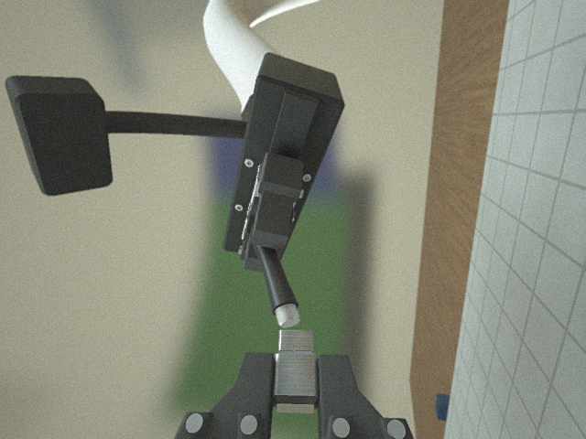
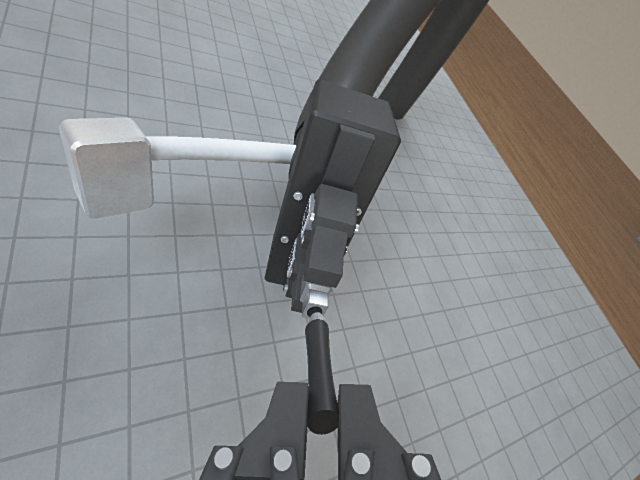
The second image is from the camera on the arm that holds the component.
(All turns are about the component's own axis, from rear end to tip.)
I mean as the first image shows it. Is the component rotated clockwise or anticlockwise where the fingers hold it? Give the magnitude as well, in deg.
15.2° anticlockwise
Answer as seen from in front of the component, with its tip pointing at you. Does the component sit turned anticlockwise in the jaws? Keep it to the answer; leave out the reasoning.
yes
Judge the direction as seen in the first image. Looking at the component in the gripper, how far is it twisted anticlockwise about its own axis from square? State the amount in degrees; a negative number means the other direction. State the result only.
15.2
